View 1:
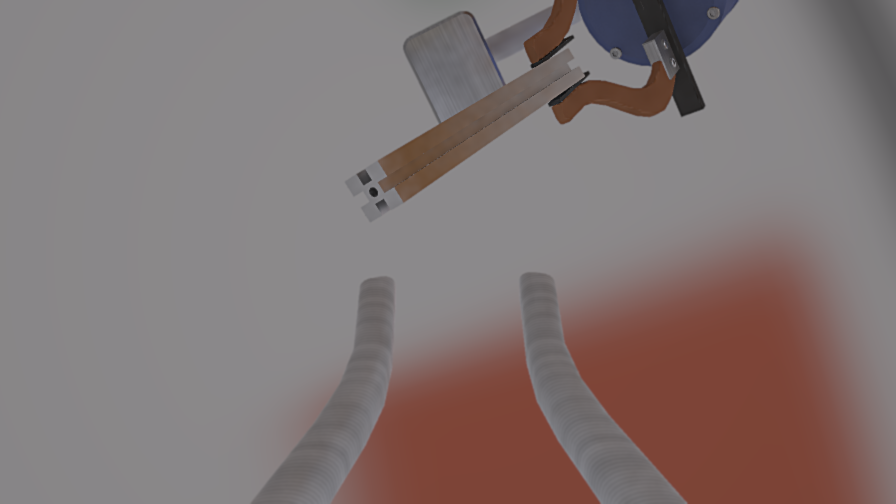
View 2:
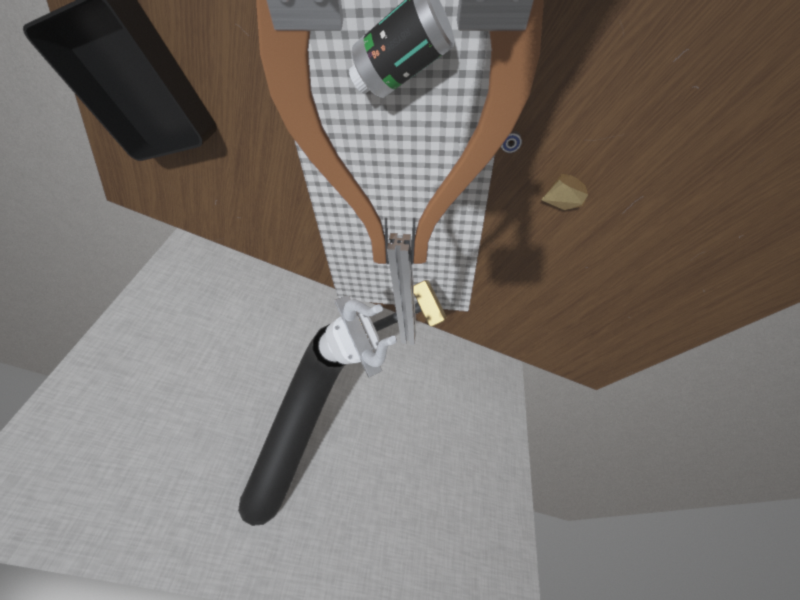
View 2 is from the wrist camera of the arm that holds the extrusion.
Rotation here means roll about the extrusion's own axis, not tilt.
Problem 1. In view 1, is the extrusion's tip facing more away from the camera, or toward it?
Toward

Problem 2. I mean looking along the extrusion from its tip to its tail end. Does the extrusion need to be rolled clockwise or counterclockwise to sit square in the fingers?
Clockwise

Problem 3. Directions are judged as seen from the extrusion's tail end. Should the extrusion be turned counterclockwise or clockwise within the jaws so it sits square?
Counterclockwise

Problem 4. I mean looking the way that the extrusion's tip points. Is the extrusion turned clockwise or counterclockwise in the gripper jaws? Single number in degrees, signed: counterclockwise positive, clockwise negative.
-9

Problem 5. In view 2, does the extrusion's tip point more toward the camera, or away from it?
Away

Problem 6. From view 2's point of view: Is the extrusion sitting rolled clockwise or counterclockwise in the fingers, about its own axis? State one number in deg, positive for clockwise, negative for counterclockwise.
9
